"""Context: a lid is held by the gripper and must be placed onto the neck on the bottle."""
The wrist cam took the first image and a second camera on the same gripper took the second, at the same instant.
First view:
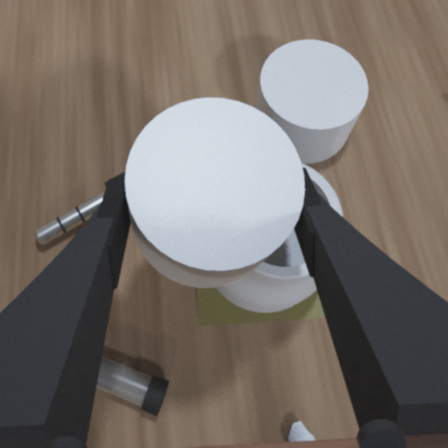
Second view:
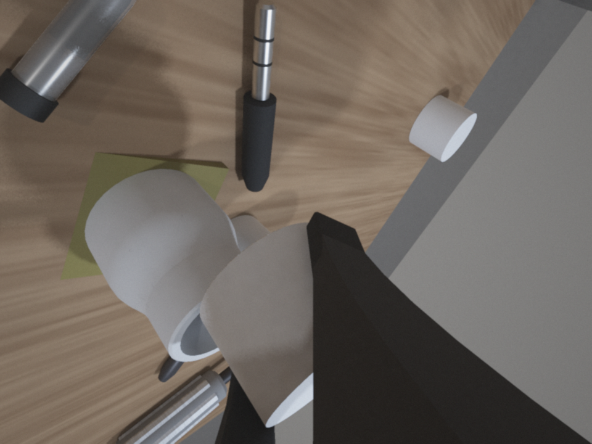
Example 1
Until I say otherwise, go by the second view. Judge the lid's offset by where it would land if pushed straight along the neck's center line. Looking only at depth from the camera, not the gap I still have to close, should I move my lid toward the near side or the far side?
Toward the far side.
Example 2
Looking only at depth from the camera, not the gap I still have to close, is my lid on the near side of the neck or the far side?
It's on the near side.
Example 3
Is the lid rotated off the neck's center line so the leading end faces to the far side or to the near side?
Near side
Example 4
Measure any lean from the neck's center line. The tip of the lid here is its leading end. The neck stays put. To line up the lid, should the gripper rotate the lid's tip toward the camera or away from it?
Rotate the tip 3° away from the camera.
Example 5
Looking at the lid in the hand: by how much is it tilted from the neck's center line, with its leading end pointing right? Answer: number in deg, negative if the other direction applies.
3
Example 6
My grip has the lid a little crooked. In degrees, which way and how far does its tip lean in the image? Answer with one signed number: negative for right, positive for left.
-3°
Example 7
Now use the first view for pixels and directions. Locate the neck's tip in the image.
[282, 215]
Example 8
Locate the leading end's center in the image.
[204, 211]
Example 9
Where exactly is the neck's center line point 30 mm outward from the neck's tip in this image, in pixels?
[301, 182]
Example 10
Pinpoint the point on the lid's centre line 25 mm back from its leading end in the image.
[214, 183]
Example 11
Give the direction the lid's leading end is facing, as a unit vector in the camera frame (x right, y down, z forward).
[-0.08, 0.41, 0.91]
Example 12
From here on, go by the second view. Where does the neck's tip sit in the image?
[224, 321]
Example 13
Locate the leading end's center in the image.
[266, 276]
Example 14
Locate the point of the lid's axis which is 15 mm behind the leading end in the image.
[300, 320]
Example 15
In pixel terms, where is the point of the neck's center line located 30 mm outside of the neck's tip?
[287, 409]
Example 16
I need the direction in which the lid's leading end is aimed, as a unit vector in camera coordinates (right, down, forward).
[-0.60, -0.66, 0.46]
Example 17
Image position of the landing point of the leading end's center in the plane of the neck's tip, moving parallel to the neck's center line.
[257, 266]
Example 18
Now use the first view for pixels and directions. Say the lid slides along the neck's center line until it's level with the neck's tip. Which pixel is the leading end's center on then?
[204, 215]
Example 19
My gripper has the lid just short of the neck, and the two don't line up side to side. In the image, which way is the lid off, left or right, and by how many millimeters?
Left, 21.4 mm
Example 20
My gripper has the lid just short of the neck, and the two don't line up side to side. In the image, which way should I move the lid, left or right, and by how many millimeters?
Right, 21.4 mm
